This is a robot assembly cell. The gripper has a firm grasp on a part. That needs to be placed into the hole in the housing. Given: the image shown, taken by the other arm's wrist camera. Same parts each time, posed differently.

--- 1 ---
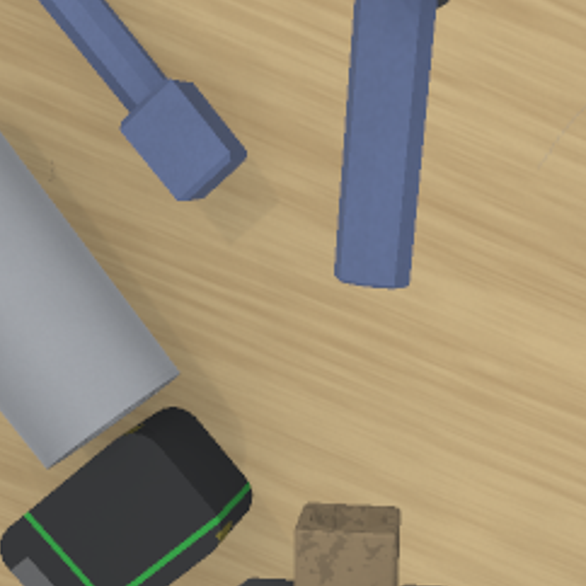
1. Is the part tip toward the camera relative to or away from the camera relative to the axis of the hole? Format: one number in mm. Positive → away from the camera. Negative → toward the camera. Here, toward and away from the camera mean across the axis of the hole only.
0
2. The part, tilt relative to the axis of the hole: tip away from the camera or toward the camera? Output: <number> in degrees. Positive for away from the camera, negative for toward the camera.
0
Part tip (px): (371, 283)
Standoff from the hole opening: 28 mm

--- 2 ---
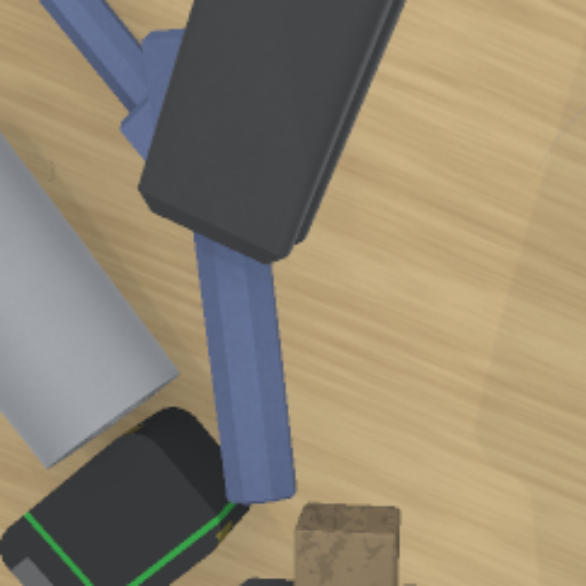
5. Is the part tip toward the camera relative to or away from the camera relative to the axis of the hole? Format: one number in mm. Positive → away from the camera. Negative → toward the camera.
2
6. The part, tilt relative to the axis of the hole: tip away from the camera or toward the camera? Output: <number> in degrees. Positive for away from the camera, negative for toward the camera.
-7
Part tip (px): (263, 498)
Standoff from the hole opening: 2 mm
